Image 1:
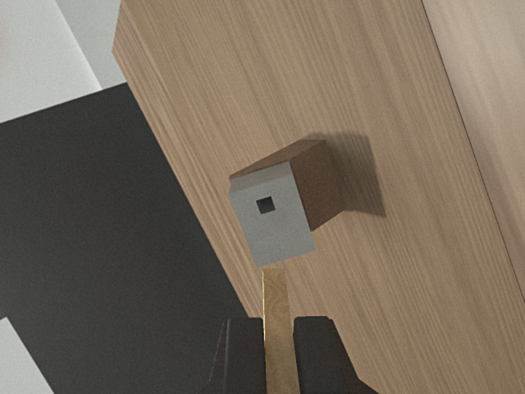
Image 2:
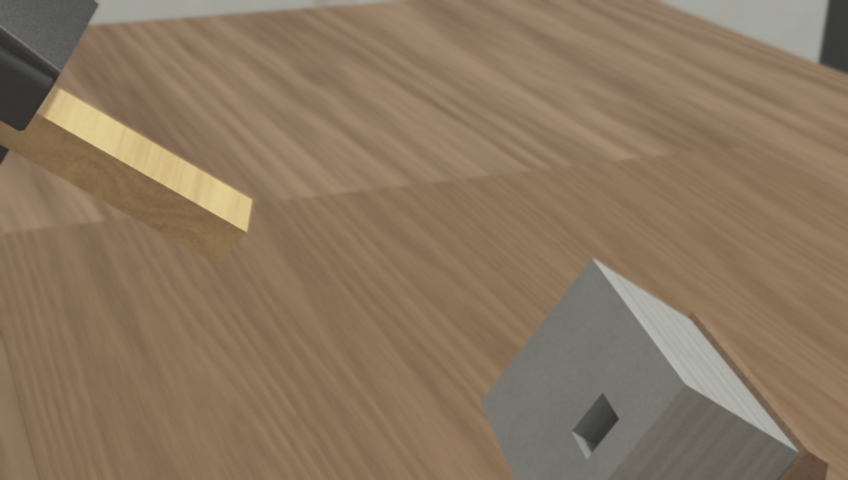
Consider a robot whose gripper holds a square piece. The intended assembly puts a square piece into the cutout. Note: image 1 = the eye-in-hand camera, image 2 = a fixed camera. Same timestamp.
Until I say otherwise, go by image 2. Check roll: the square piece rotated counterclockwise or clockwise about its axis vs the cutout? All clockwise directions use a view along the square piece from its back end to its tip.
Clockwise
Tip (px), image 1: (273, 277)
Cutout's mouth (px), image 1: (265, 205)
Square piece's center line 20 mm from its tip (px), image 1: (276, 315)
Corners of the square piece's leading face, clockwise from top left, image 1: (263, 268), (284, 268), (283, 286), (262, 286)
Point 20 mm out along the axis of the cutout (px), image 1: (266, 221)
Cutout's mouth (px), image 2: (594, 425)
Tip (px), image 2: (235, 232)
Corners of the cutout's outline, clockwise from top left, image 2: (602, 392), (619, 419), (586, 459), (571, 431)
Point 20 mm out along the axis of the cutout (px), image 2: (498, 370)
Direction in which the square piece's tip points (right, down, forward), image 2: [0.79, 0.48, 0.38]
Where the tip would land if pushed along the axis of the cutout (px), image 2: (590, 431)
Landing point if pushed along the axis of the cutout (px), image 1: (268, 204)
